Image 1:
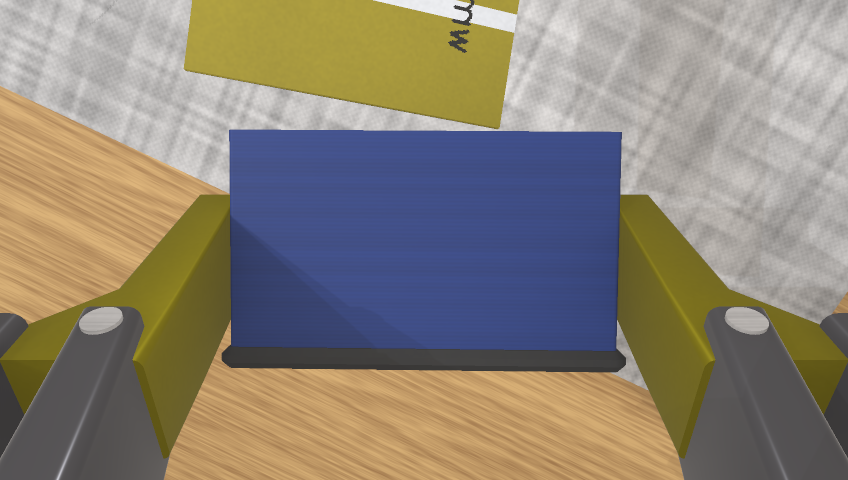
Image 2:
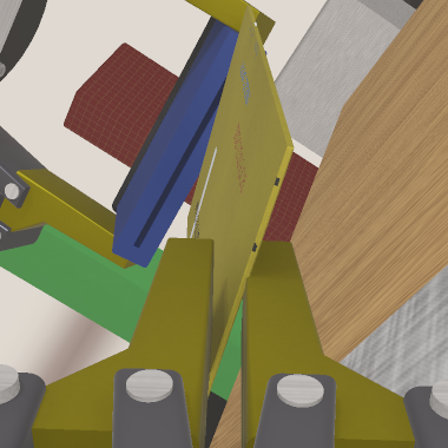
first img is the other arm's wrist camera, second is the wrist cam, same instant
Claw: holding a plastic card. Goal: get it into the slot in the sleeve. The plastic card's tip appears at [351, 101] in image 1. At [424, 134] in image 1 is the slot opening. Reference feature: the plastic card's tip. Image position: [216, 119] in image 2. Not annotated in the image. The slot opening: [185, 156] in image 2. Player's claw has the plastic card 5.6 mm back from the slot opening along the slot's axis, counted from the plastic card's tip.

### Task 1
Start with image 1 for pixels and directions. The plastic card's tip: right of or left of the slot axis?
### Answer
Left
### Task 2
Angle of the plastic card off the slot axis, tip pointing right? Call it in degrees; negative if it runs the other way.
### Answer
-8
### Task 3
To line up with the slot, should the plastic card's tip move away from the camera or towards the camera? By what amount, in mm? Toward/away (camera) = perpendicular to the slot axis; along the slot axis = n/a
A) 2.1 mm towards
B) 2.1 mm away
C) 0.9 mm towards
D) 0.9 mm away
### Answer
A
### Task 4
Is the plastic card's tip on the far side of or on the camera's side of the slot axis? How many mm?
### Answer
2.1 mm to the far side
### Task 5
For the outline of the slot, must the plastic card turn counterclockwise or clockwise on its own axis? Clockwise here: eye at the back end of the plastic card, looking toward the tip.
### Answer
Clockwise
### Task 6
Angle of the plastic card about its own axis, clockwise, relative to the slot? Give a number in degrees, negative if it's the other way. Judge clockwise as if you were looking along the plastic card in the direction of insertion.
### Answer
-15
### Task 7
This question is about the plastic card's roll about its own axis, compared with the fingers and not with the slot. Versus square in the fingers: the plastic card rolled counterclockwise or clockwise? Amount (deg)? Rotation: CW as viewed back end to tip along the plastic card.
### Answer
14° clockwise
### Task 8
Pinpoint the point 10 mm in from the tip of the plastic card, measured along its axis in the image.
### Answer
[359, 42]
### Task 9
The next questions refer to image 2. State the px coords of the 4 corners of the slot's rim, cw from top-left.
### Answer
[236, 58], [242, 62], [140, 246], [134, 243]
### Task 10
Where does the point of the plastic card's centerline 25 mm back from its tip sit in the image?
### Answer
[219, 159]
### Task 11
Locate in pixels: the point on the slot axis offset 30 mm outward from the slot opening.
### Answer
[193, 193]
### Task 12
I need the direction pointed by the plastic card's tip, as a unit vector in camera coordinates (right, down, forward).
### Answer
[-0.03, -0.52, 0.85]
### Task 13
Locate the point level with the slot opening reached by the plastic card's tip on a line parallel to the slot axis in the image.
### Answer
[214, 114]
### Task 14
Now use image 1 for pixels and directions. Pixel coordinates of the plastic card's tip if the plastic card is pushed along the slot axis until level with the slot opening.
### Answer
[351, 134]
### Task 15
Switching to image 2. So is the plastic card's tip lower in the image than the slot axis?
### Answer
No
